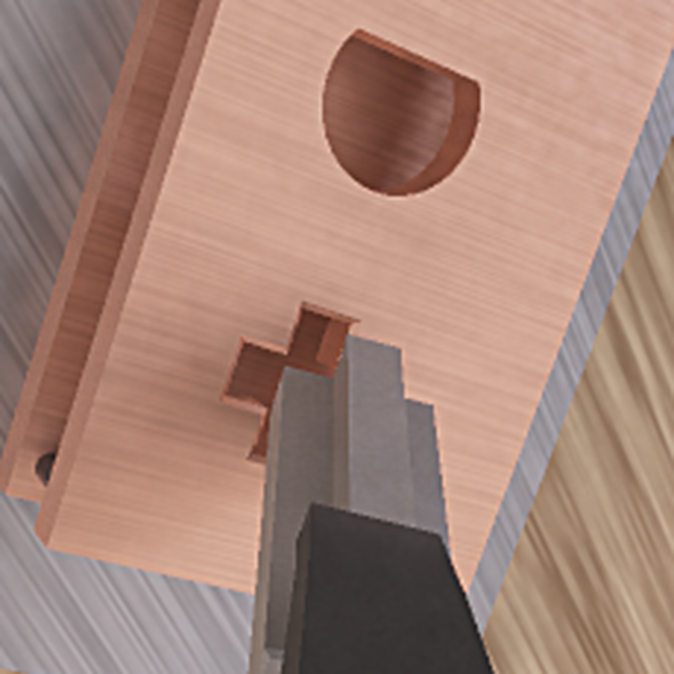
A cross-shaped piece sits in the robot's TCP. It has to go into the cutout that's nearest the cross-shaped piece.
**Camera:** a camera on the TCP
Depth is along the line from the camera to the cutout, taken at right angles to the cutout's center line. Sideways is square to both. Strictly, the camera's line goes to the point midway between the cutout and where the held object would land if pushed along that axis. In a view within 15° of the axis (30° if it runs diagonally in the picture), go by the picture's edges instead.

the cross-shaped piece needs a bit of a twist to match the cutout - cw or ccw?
cw

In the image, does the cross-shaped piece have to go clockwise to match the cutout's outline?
Yes.

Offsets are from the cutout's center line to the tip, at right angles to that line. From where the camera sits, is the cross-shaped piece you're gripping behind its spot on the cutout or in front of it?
Behind

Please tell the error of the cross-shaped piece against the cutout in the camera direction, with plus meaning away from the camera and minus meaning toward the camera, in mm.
+4 mm

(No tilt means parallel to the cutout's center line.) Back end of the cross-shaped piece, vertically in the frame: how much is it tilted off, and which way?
23°, down

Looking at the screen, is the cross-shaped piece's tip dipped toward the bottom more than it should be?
No

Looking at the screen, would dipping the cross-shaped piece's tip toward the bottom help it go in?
Yes

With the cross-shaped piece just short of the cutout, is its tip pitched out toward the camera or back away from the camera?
Back away from the camera

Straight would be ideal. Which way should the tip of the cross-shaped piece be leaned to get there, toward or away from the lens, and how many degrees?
Toward the lens, 14°
